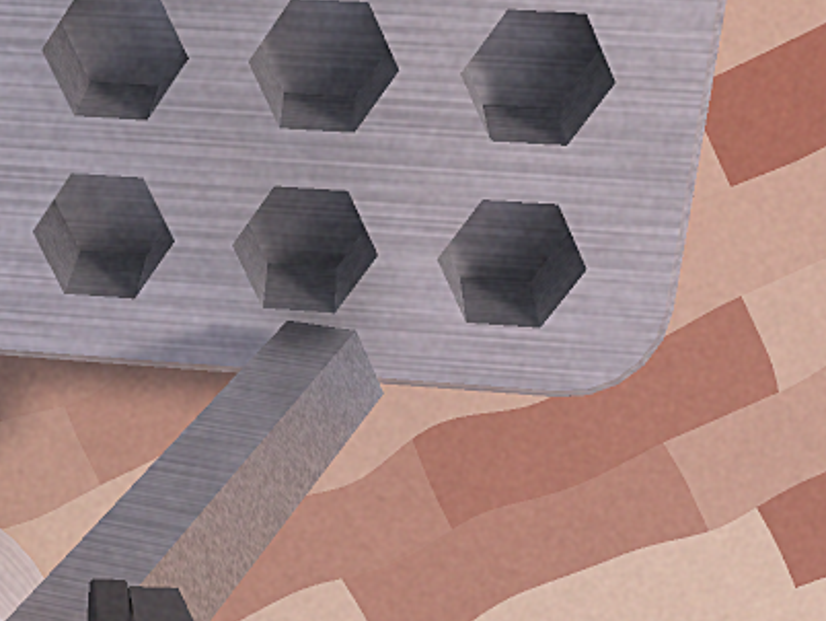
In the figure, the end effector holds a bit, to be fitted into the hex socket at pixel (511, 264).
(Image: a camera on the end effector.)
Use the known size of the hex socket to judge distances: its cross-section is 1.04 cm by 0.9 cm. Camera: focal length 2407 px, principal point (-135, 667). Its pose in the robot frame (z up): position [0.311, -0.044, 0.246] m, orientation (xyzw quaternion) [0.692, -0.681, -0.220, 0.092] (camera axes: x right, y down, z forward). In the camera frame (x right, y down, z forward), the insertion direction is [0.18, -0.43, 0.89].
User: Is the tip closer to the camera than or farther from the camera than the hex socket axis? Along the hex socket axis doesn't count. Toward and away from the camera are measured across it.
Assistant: Farther
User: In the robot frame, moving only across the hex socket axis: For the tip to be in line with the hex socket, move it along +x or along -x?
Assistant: +x
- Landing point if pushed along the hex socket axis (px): (319, 348)
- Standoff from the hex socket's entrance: 7 mm
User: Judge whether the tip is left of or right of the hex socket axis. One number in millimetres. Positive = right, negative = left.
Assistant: -14
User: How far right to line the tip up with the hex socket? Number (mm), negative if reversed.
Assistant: 14
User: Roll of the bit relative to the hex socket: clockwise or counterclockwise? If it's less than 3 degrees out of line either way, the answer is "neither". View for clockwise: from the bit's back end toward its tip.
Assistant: neither
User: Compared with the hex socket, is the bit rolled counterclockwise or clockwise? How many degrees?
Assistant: 0 degrees
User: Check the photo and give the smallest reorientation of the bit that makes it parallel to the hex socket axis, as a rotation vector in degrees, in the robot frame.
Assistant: [14, 0, 0]
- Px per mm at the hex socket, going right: 14.6
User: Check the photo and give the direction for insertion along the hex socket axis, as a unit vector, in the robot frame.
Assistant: [0.00, 0.00, -1.00]
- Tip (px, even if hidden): (317, 380)
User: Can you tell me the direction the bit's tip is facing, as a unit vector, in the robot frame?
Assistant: [0.01, -0.25, -0.97]
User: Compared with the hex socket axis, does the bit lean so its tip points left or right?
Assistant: Right
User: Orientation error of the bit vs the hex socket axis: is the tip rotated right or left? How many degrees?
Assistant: 14 degrees right
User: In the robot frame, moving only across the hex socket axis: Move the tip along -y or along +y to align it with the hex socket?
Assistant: -y
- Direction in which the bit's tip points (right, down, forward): [0.42, -0.41, 0.81]
